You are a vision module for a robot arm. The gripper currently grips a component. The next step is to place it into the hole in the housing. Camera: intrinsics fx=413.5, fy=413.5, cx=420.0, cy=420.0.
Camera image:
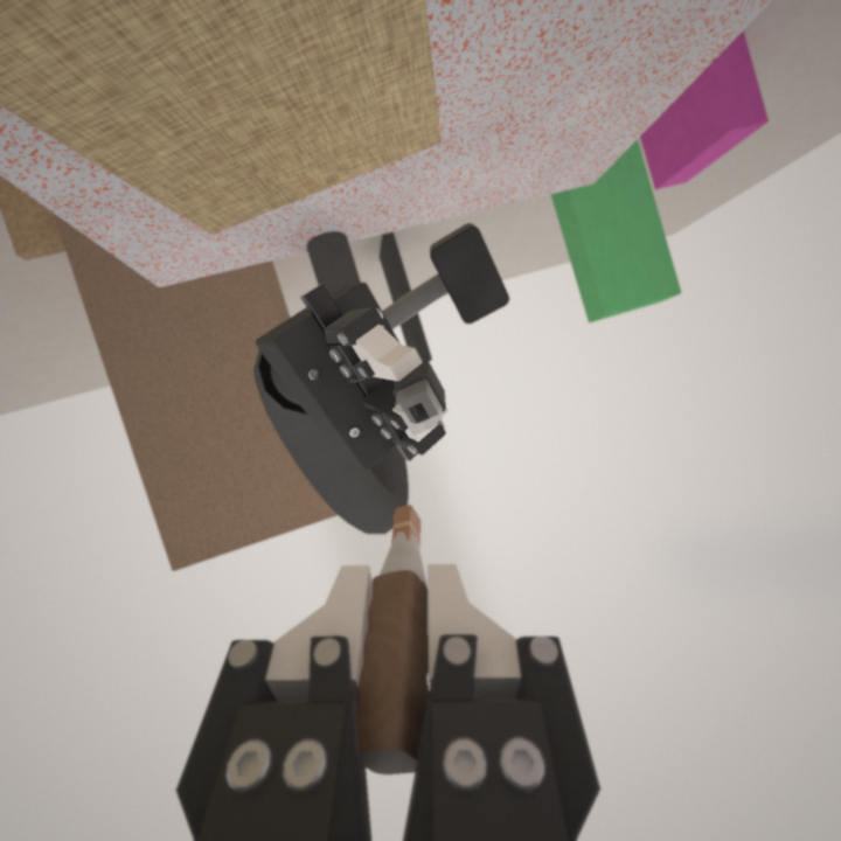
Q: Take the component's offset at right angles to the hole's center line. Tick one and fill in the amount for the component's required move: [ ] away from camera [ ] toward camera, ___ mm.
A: Toward camera, 8.2 mm

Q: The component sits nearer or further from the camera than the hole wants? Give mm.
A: Further, 8.2 mm.

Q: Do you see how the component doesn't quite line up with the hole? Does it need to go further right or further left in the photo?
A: It needs to go further right.

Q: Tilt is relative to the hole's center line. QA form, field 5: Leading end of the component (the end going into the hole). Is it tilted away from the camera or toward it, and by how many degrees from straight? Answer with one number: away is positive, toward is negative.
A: -6°

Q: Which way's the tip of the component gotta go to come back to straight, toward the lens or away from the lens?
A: Away

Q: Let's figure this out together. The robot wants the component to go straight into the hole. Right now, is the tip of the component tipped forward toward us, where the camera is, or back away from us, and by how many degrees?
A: Forward toward us, 6 degrees.

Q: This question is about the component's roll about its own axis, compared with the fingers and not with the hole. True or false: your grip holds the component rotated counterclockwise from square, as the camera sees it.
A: True

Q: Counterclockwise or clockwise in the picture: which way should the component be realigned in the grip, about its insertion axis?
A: clockwise

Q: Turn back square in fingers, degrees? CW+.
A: +22°
